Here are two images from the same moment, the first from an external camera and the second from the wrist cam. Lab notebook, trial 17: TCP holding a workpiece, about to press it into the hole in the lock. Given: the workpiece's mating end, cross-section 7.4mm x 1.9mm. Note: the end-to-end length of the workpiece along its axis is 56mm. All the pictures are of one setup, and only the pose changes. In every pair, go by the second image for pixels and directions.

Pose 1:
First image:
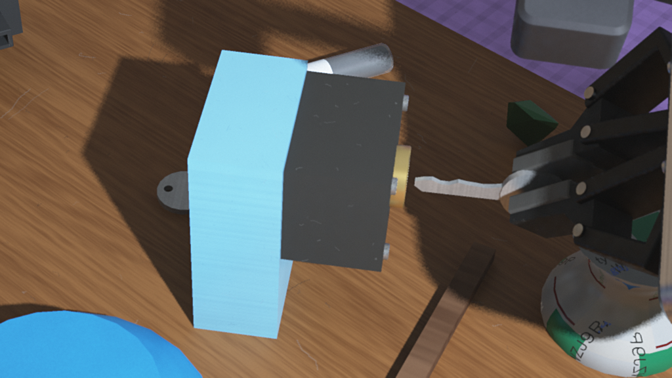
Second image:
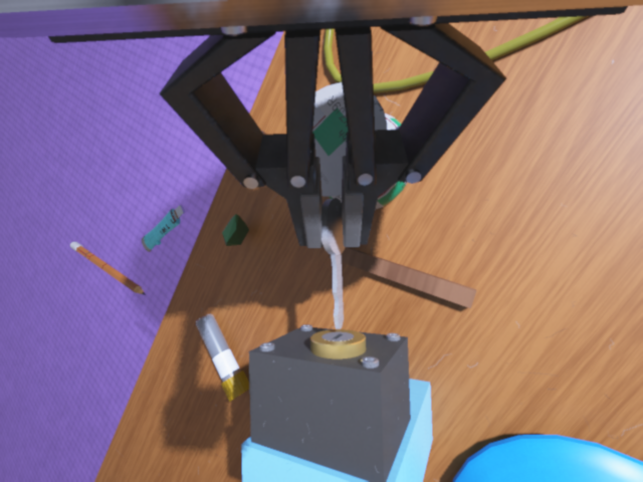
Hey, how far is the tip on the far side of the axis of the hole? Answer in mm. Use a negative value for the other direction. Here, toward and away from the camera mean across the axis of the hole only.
2
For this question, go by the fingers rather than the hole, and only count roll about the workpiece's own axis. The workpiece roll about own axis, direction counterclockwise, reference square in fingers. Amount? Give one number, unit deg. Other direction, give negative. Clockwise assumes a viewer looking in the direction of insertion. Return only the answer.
-23
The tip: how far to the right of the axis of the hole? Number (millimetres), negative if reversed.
0

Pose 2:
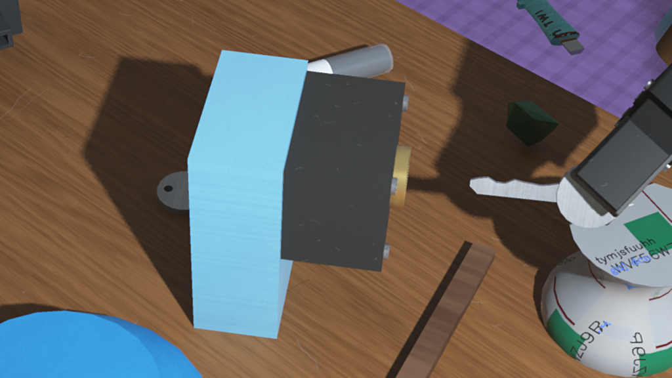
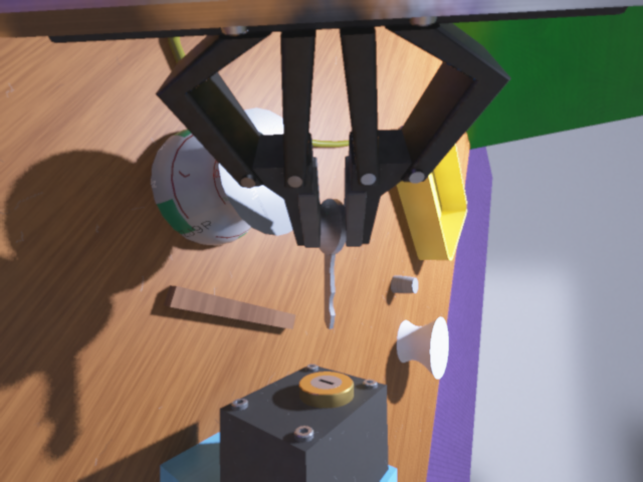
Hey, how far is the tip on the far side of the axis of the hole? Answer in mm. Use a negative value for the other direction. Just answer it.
-1
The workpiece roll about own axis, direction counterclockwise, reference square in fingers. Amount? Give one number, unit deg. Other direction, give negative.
30
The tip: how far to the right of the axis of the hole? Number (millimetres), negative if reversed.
2

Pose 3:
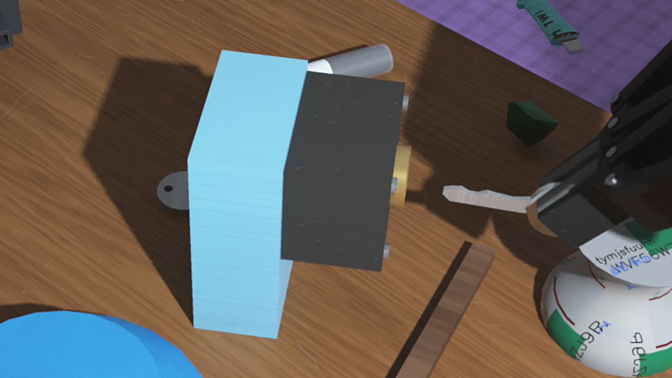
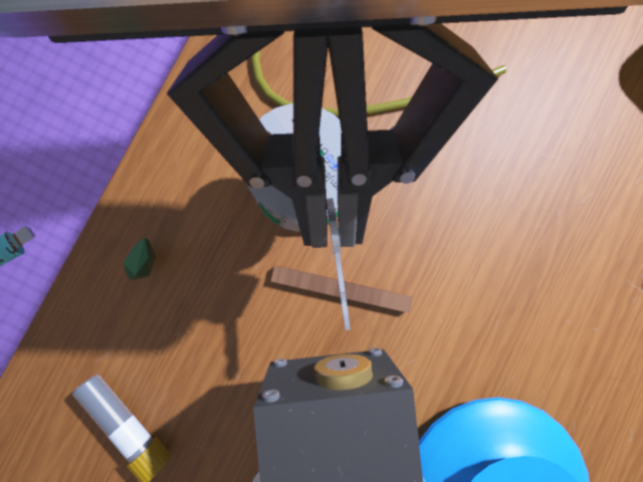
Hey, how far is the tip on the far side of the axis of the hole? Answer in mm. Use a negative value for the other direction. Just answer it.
1
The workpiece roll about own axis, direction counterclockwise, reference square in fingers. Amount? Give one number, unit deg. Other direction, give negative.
0
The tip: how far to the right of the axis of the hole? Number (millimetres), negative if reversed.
4

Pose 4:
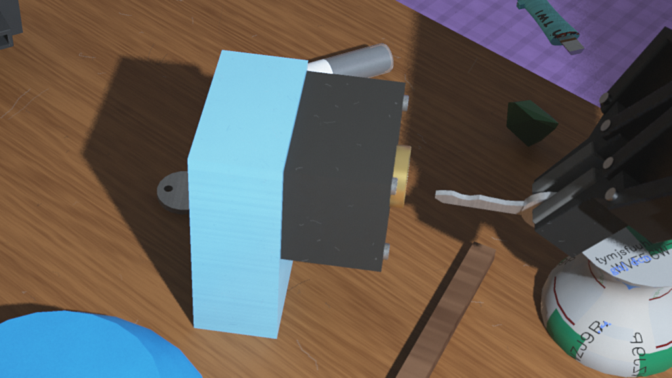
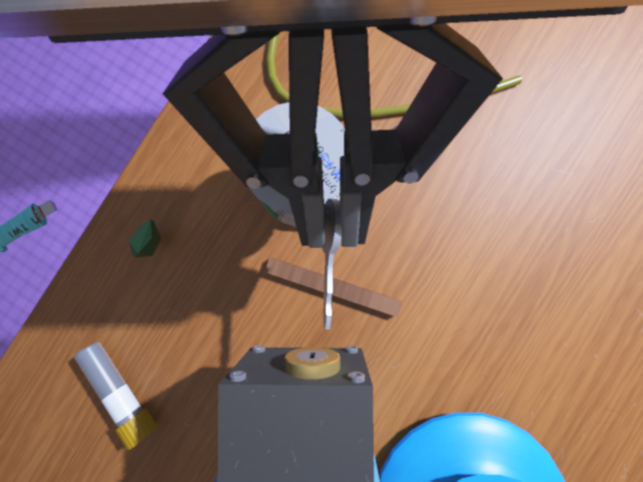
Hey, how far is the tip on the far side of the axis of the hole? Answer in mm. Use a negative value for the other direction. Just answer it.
1
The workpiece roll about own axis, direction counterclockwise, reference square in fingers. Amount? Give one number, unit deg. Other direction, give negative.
16
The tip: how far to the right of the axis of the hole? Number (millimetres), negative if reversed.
6
